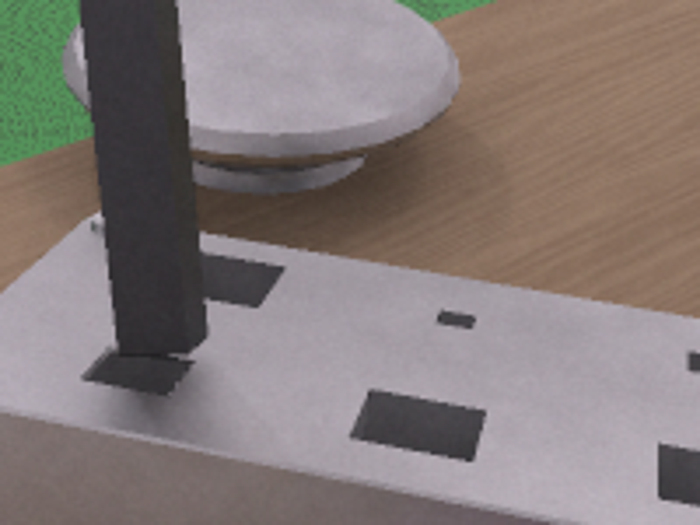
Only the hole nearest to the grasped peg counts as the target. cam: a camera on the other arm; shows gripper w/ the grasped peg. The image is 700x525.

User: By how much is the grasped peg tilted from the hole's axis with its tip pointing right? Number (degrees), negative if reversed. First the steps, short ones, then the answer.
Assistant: Tip at (164, 347)
30 mm back along its center line: (137, 89)
If it were straight, that would be at (182, 97)
The difference has a component of 45.9 px left
At about 9.0 px/mm, that's 45.9 / 9.0 = 5.1 mm
Its tail end leans asin(5.1 / 30) = 10° that way, so its tip points right
Answer: 10
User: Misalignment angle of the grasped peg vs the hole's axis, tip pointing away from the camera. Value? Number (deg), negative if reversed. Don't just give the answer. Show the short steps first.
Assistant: If it were straight, the grasped peg would be seen about 66° from end-on
It's seen about 77° from end-on
Its tail end leans 77 - 66 = 11° farther from the camera, so its tip points closer to the camera
Answer: -11
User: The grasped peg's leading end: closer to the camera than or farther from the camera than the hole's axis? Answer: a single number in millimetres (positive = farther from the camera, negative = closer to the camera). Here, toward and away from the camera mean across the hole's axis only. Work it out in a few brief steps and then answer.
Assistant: Tip at (164, 347), hole at (138, 370)
Gap along the axis ≈ 1.7 mm
Pushed straight in, it lands at (163, 361)
Its miss has a component of 10.7 px farther from the camera
Scale that way ≈ 3.52 px/mm
Offset = 10.7 / 3.52 = 3.0 mm
Answer: 3.0
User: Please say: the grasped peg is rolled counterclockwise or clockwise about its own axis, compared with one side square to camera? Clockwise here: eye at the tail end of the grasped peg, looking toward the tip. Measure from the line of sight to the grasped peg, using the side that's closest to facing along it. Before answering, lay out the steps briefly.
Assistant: Across its tip, its midline runs from (129, 348) to (199, 346)
Square to the camera, that would run from (127, 351) to (200, 344)
So it's rolled about 18° clockwise
Answer: Clockwise
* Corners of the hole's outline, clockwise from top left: (112, 346), (190, 361), (166, 394), (84, 378)
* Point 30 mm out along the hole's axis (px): (155, 118)
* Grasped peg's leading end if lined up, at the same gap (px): (139, 356)
